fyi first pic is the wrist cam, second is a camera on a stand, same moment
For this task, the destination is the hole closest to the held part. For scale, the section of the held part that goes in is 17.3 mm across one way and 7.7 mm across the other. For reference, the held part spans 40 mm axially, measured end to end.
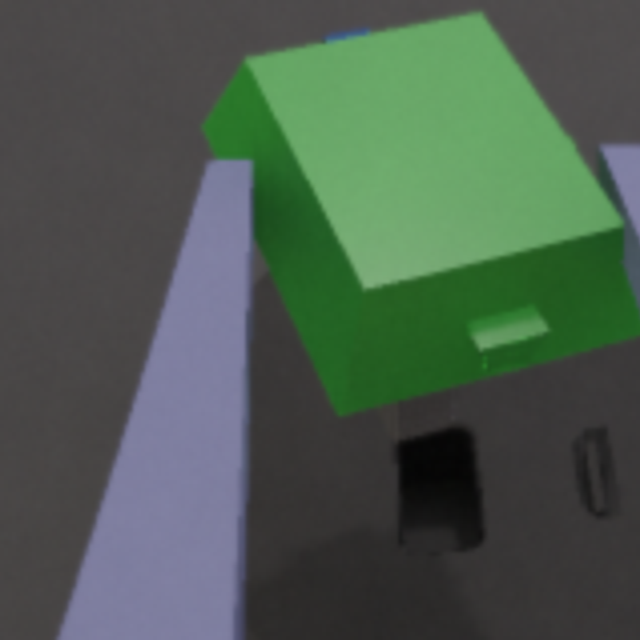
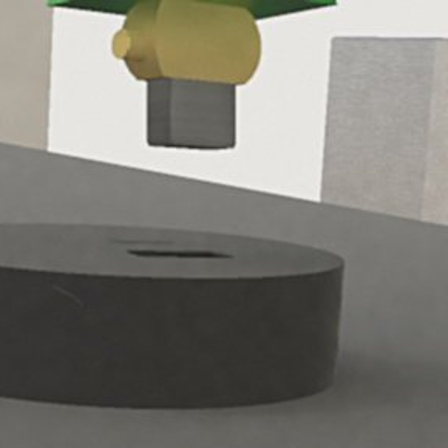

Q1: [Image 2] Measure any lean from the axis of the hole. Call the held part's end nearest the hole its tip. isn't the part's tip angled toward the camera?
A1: yes
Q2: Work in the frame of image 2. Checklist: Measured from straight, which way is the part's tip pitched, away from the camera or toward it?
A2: The tip is pitched 8° toward the camera.
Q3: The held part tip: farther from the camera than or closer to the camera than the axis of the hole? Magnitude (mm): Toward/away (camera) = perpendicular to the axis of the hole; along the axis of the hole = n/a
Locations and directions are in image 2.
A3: 4 mm closer
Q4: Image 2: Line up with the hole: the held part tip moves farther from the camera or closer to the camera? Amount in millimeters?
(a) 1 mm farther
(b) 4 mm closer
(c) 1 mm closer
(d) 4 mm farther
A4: d
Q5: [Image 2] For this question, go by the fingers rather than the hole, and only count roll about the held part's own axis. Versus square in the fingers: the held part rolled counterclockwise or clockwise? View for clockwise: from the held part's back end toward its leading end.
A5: Counterclockwise
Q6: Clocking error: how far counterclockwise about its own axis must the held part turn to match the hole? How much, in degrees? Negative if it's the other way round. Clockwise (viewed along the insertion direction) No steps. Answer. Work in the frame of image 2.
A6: -18
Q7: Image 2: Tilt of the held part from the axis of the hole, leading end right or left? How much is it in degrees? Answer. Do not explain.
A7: 3 deg right
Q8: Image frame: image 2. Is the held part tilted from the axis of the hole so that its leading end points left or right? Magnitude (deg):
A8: 3 deg right
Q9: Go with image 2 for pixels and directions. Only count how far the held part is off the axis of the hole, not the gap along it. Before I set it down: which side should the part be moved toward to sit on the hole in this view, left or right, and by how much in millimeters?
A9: Left, 1 millimeter
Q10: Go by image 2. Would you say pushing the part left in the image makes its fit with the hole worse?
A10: No
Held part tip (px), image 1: (395, 384)
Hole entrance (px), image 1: (438, 486)
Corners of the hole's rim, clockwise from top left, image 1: (395, 430), (471, 423), (483, 546), (403, 552)
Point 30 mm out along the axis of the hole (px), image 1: (429, 337)
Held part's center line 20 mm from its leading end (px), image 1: (411, 271)
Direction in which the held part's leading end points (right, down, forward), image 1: [0.00, 0.76, 0.65]
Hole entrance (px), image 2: (179, 254)
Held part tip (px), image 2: (191, 147)
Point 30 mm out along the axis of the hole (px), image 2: (188, 101)
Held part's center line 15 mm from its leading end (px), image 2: (191, 69)
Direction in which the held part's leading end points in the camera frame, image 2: [0.00, 1.00, 0.05]
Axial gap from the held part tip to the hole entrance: 21 mm
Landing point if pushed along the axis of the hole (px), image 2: (185, 256)
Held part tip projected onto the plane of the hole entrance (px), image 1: (403, 486)
